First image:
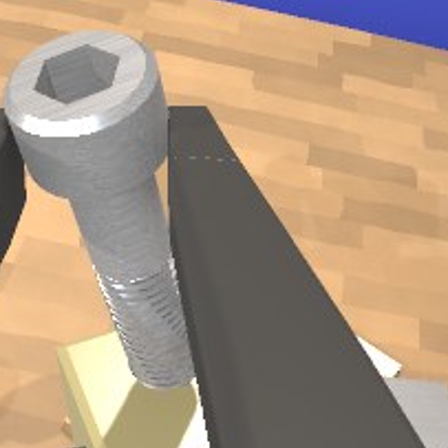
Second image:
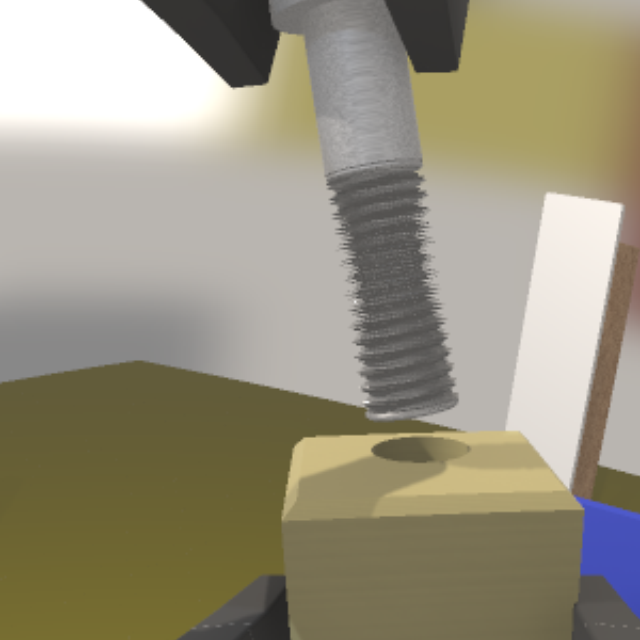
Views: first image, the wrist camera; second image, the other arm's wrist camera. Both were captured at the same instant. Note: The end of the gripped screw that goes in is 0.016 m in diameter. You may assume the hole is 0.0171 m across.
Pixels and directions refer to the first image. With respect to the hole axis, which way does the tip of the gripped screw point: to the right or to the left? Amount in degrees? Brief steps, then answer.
Tip at (166, 362)
50 mm back along its center line: (119, 212)
If it were straight, that would be at (166, 211)
The difference has a component of 46.9 px to the left
At about 5.66 px/mm, that's 46.9 / 5.66 = 8.3 mm
Its back end leans asin(8.3 / 50) = 10° that way, so its tip points to the right
Final answer: right, 10 deg
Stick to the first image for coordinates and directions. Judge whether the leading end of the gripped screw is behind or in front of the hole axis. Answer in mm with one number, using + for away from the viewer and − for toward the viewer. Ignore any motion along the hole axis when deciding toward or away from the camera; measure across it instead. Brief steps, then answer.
The first image: tip at (166, 362), hole at (165, 358)
The second image: tip at (412, 410), hole at (420, 448)
Let g be the gap along the axis, d the offset away from the first image's camera, and s the offset to the right in the first image
s ≈ 0.4 mm
In the first image it looks -0.8 mm out along the axis: 0.53 g + 0.85 d = -0.8
In the second image it looks 6.3 mm out along the axis: 0.96 g + 0.25 d - 0.07 s = 6.3
Solving: g = 8.2 mm, d = -6.0 mm
Final answer: -6.0
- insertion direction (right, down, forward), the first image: [0.00, 0.73, 0.68]
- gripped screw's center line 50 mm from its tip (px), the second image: (364, 109)
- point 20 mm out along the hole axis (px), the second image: (420, 334)
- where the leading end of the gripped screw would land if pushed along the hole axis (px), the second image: (412, 458)
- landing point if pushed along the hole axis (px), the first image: (166, 380)
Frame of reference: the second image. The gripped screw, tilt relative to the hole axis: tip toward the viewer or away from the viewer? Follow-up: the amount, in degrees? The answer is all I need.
toward, 3 deg
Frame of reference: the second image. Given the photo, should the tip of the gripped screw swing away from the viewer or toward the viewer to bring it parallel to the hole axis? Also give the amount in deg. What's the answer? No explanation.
away, 3 deg
